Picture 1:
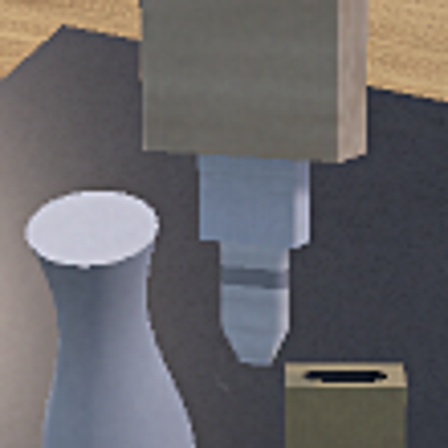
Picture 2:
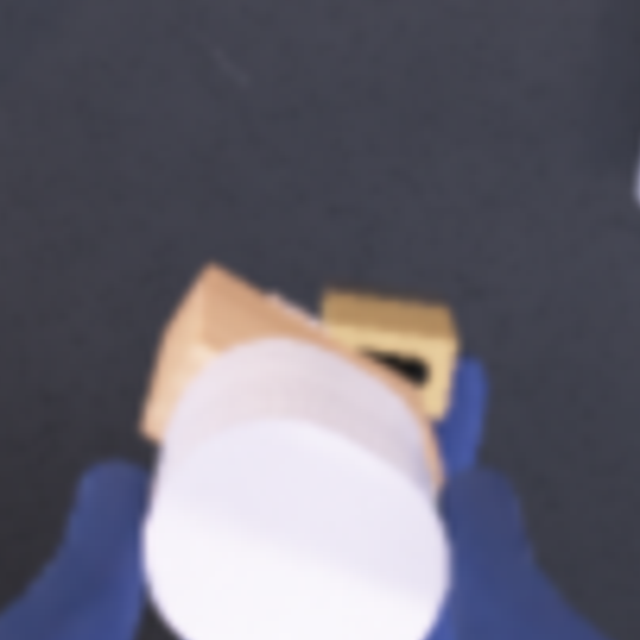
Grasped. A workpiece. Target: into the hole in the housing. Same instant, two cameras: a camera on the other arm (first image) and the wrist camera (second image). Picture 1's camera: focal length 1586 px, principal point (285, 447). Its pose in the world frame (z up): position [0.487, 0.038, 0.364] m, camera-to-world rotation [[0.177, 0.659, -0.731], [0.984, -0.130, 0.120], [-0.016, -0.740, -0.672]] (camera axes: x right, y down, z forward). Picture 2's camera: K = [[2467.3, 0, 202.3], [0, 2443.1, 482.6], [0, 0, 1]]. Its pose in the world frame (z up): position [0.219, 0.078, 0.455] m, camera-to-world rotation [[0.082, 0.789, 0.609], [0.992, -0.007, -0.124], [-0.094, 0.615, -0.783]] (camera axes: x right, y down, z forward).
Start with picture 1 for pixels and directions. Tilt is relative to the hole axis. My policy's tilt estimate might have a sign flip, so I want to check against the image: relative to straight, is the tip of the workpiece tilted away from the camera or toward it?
The tip is tilted toward the camera.

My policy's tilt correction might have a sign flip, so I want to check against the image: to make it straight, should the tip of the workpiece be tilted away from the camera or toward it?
The tip should be tilted away from the camera.

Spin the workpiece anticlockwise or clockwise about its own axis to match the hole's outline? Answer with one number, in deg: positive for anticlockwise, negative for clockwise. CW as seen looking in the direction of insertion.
23

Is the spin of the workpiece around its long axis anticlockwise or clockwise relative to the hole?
Clockwise

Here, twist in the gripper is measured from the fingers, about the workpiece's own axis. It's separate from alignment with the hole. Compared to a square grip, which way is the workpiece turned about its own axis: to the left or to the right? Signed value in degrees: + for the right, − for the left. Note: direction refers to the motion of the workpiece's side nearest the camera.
-31

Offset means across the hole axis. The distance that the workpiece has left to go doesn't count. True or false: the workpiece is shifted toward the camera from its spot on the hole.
False

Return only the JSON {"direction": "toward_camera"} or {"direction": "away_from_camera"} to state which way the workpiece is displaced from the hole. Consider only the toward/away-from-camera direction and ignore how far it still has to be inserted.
{"direction": "away_from_camera"}
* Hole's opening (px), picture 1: (344, 375)
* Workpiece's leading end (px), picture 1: (255, 362)
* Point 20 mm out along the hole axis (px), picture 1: (347, 190)
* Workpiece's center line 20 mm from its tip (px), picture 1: (254, 179)
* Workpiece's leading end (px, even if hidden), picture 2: (293, 318)
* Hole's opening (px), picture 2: (385, 370)
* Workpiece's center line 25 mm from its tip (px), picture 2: (294, 371)
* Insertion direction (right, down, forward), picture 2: [0.04, -0.29, 0.96]
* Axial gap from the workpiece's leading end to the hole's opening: 0.0 cm
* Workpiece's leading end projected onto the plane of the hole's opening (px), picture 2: (293, 317)
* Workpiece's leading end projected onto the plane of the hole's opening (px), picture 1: (255, 363)
